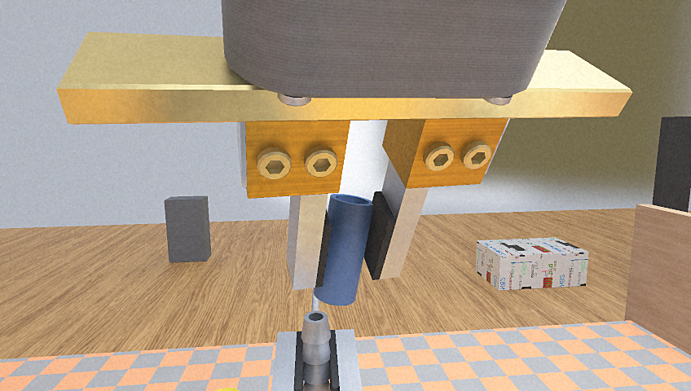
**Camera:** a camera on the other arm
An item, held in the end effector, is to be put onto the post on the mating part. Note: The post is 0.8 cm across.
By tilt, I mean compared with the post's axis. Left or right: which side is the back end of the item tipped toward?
Right

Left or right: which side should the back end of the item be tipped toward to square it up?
Left

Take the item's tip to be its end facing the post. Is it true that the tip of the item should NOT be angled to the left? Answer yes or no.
yes

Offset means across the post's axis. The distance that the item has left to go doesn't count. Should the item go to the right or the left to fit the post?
It should go to the left.

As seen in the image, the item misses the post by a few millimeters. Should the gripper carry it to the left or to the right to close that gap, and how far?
To the left, 5 mm

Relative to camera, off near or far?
Near

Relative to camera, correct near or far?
Far

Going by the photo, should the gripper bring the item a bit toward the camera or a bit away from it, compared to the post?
A bit away from the camera, 2 mm.

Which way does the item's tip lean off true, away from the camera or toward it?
Toward

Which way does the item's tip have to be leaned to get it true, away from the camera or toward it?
Away

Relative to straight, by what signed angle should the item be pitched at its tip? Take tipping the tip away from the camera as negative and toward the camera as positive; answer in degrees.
-2°
